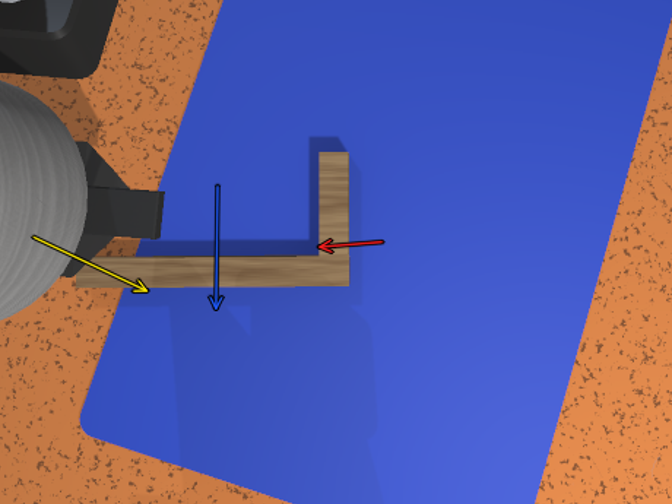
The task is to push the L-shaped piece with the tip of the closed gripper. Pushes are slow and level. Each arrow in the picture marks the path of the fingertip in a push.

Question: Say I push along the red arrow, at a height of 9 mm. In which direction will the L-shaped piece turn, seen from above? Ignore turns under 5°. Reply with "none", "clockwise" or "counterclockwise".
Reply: none
